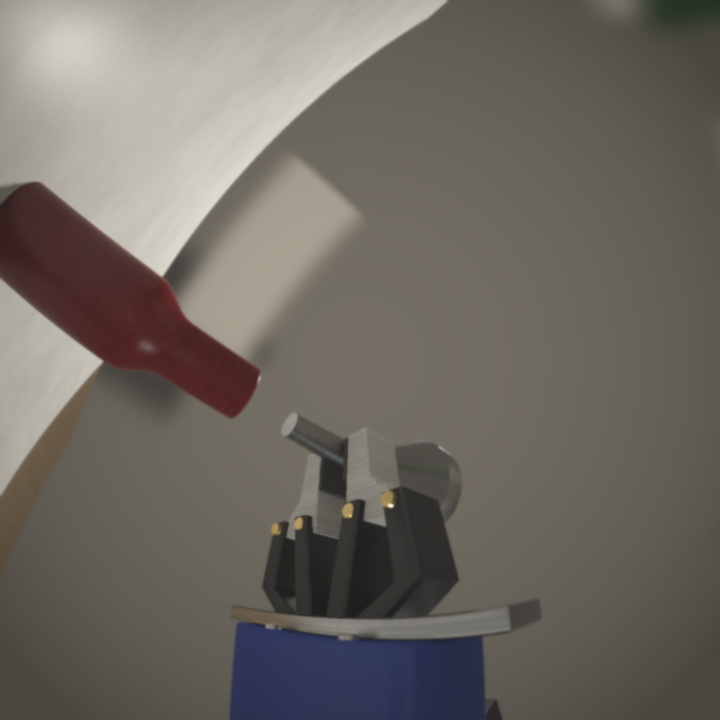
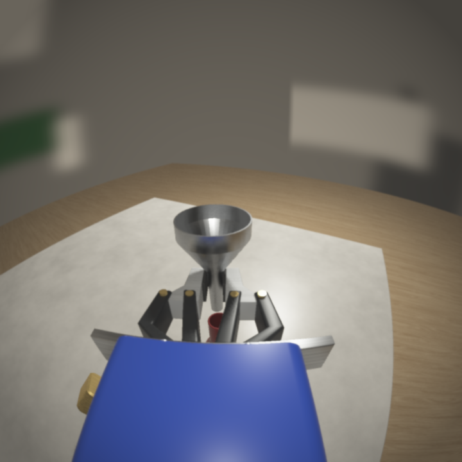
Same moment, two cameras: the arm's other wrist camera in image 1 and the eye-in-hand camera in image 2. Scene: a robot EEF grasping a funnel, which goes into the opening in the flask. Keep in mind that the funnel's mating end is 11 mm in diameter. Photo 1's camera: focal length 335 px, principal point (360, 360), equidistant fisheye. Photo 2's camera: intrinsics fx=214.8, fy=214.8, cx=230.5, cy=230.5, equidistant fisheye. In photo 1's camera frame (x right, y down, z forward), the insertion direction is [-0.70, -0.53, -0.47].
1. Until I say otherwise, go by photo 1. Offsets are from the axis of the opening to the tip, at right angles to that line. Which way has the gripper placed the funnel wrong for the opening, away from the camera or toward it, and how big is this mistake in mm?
Toward the camera, 1.9 mm.
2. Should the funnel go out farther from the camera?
Yes
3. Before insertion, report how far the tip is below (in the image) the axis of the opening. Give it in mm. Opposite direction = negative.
1.2
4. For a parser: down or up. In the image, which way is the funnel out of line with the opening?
down
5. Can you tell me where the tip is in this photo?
(289, 424)
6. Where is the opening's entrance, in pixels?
(244, 393)
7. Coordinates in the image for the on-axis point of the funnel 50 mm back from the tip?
(387, 476)
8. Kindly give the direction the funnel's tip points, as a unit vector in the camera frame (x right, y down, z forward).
[-0.70, -0.53, -0.48]
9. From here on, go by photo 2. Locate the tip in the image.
(217, 307)
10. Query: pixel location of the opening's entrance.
(219, 320)
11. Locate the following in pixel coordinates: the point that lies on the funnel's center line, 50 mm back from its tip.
(214, 251)
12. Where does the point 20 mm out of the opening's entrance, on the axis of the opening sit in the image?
(218, 303)
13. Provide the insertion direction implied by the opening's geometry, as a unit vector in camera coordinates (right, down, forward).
[0.00, 0.89, 0.46]
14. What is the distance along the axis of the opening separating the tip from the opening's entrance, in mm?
18.1 mm
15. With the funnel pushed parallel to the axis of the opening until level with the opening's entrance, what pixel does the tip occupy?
(218, 322)
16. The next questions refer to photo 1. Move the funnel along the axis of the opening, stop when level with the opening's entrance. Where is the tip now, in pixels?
(243, 397)
